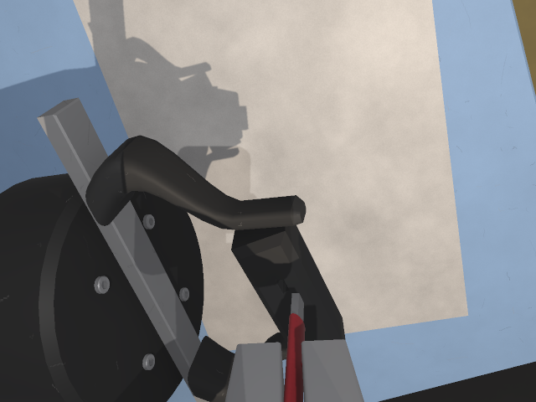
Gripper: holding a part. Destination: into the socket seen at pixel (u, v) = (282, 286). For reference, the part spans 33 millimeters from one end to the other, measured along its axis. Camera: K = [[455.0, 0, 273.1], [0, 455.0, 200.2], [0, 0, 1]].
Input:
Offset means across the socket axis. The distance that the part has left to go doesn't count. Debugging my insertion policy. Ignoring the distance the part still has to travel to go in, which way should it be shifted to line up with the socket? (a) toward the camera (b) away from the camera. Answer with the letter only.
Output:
b
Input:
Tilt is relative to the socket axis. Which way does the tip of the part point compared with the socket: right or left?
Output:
Right
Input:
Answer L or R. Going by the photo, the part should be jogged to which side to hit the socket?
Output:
L
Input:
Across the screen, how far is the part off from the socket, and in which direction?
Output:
4.0 mm to the right
